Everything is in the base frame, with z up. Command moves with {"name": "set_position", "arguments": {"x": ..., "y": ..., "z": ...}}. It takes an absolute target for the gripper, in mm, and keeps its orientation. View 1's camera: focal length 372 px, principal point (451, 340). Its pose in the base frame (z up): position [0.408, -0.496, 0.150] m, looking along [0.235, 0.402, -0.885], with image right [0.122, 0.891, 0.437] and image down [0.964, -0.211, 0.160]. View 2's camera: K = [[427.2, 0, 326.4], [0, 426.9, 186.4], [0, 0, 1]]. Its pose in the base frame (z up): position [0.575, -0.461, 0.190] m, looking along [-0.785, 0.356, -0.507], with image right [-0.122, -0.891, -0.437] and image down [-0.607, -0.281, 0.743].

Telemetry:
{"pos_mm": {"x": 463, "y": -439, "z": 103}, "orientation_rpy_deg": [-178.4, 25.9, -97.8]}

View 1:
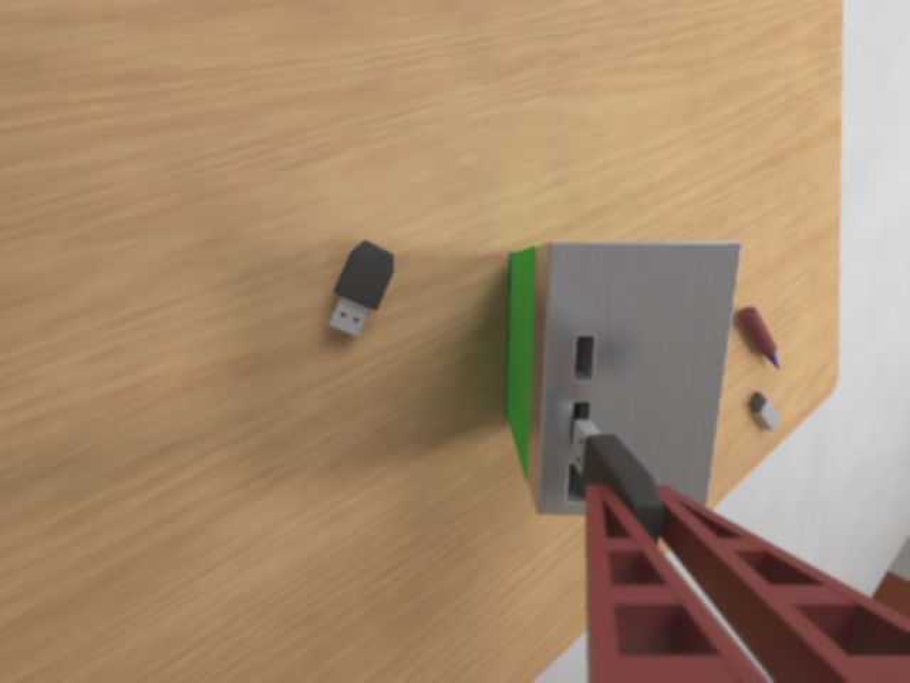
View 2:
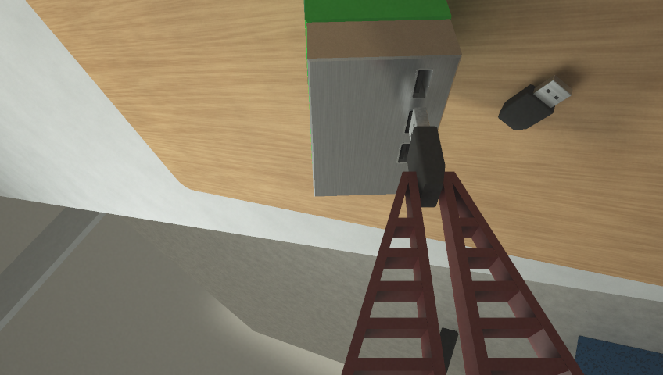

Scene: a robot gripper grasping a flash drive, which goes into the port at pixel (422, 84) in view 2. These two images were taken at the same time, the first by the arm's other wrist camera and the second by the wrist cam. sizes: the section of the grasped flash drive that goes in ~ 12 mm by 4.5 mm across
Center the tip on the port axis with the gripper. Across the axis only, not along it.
{"name": "set_position", "arguments": {"x": 478, "y": -441, "z": 103}}
